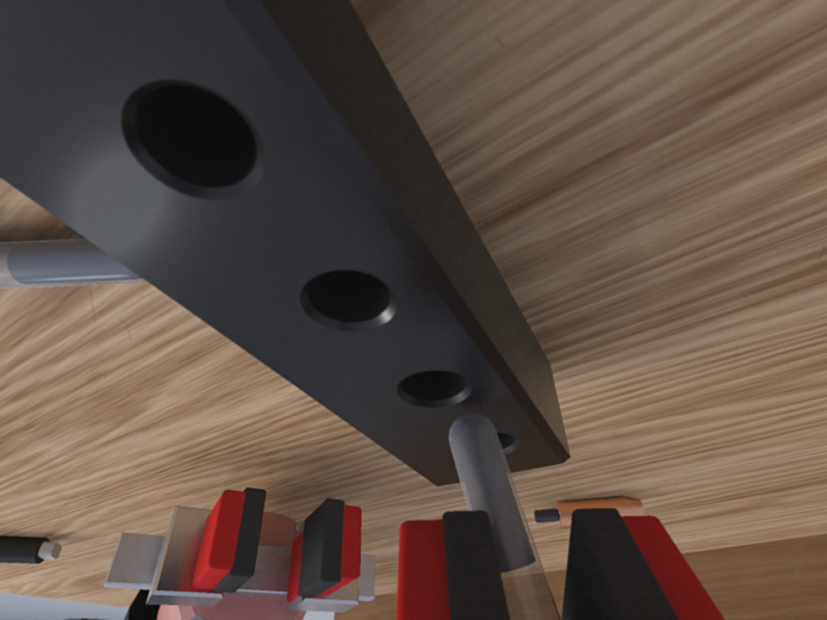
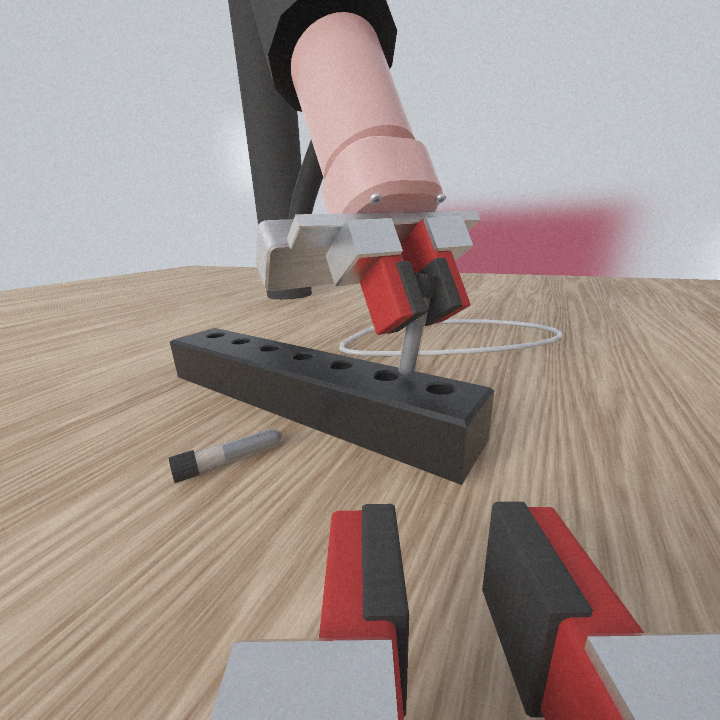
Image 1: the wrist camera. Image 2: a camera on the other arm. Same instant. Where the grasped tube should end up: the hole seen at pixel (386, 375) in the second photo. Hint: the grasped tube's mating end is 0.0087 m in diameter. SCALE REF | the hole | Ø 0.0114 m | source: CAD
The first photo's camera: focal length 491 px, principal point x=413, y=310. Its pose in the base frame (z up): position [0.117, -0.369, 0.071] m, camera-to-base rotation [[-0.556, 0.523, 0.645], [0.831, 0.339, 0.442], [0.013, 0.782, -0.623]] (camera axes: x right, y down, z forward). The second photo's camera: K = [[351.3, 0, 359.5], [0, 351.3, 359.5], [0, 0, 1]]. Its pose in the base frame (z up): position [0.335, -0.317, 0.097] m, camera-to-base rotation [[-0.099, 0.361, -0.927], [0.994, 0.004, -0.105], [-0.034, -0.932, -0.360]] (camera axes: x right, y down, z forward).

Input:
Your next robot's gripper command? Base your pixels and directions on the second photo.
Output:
Tilt the grasped tube's rear end 10° left and 6° closer to the camera, pivoting on its leading end. Shift the grasped tube 9 mm left and 3 mm farther from the camera. Then slide it straight in.
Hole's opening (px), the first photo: x=434, y=390
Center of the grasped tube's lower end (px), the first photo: x=466, y=416
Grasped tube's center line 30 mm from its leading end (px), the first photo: x=521, y=595
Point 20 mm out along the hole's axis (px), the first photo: x=439, y=506
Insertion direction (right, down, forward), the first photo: [-0.01, -0.78, 0.62]
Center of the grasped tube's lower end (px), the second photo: x=405, y=375
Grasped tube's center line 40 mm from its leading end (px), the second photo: x=421, y=290
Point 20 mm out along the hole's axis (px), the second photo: x=385, y=335
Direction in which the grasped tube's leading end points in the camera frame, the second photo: [-0.14, 0.95, 0.27]
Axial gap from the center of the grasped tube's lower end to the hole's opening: 1 mm
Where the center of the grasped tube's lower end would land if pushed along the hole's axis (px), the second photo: x=405, y=377
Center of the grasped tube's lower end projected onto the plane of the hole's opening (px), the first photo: x=465, y=409

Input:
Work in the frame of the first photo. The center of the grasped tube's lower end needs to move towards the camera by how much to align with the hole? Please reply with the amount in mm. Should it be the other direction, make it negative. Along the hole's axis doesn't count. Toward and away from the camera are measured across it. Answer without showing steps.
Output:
8

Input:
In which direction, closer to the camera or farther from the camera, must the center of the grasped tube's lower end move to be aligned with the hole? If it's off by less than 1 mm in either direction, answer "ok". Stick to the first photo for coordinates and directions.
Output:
Closer
